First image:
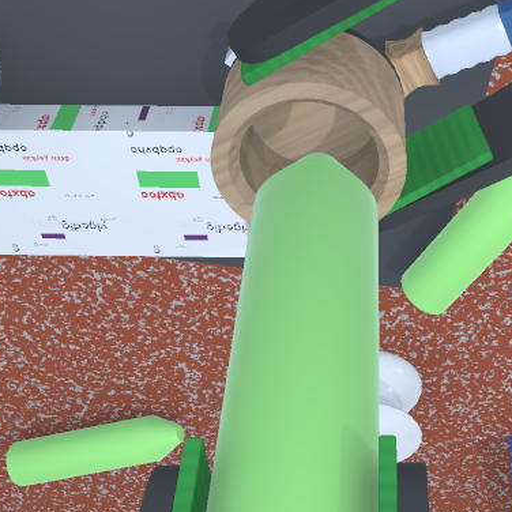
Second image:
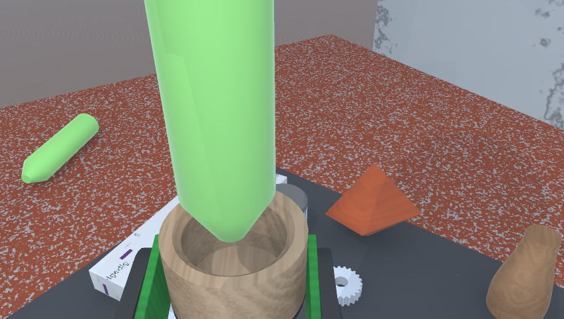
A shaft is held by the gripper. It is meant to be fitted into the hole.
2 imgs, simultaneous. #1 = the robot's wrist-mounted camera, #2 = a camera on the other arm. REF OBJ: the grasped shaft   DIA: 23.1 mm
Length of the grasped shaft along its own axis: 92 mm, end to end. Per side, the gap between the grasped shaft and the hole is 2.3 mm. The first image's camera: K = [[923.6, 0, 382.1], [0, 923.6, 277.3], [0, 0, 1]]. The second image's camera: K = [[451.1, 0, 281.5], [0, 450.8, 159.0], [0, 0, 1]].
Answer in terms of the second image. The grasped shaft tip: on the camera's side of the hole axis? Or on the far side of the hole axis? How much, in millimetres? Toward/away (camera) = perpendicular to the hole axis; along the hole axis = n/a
camera's side, 2 mm
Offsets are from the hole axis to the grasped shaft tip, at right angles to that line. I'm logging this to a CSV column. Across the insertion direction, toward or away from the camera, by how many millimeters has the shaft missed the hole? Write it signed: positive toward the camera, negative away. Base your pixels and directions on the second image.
2
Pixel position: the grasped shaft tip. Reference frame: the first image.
(318, 169)
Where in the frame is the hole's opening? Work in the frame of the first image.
(308, 167)
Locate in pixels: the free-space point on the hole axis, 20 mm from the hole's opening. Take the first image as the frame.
(303, 234)
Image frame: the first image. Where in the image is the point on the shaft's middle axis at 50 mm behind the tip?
(305, 361)
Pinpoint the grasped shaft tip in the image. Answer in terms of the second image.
(231, 231)
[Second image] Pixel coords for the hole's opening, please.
(234, 228)
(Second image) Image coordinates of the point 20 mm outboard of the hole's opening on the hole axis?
(228, 166)
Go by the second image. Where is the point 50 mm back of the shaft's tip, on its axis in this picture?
(213, 40)
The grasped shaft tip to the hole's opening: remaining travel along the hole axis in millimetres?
1 mm
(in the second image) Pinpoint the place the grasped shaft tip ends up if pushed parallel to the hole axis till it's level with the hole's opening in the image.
(231, 234)
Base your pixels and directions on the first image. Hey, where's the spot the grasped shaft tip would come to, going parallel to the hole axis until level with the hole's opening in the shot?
(319, 165)
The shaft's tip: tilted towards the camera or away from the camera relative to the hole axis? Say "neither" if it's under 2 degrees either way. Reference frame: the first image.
neither
